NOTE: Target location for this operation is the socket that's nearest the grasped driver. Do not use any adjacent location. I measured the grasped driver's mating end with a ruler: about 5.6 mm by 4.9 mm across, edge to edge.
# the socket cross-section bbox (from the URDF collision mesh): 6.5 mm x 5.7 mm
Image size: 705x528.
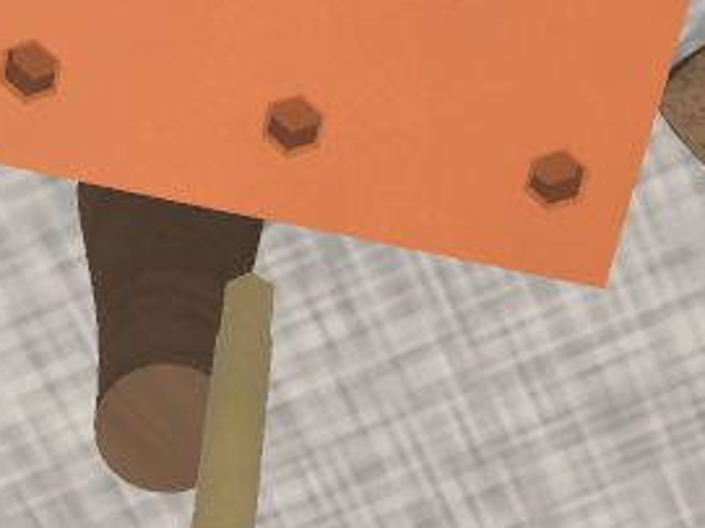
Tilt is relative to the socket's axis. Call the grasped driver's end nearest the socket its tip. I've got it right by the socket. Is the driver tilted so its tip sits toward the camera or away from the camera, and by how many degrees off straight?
Tip toward the camera, 5°
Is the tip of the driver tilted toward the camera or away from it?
toward
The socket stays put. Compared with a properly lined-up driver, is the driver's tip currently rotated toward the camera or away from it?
The tip is rotated 5° toward the camera.
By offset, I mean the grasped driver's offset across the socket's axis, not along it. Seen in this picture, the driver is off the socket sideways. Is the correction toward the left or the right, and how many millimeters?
Toward the right, 2.0 mm
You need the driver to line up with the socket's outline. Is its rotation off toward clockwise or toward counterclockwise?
It's off toward counterclockwise.
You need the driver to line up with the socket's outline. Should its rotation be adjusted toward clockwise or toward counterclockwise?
It should be adjusted toward clockwise.
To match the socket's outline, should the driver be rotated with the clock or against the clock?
with
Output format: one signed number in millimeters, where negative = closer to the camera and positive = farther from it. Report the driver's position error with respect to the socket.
5.7
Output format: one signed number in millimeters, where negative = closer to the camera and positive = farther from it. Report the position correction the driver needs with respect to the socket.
-5.7
